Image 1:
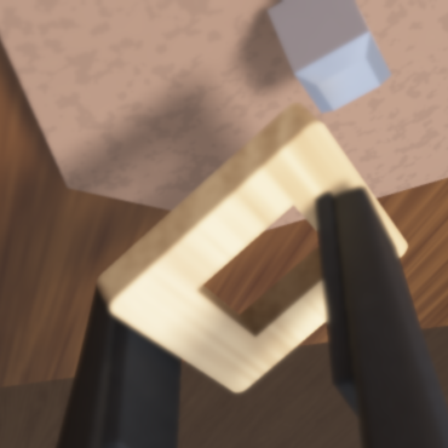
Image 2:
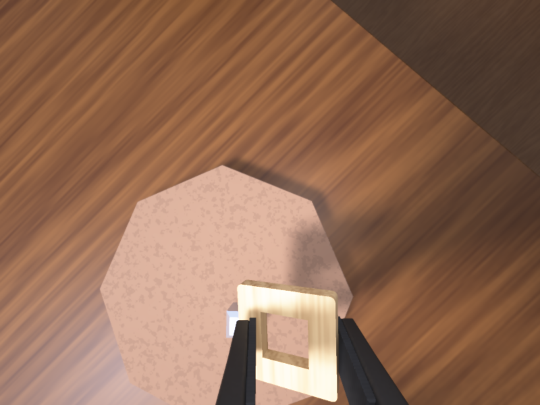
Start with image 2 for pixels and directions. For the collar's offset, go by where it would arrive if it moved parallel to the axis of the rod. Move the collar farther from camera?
Yes
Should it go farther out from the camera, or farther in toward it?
Farther out from the camera, 11.5 mm.
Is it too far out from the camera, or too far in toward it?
Too far in toward the camera, 11.5 mm.
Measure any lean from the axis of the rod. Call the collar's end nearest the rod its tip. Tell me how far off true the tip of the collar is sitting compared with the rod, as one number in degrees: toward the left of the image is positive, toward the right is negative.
-14°
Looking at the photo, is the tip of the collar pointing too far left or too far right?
It's pointing too far right.
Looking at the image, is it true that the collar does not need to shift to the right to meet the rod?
Yes
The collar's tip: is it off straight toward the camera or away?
Toward, by 15°.
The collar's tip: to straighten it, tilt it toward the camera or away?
Away, by 15°.
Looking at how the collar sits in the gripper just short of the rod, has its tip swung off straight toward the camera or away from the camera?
Its tip has swung 15° toward the camera.
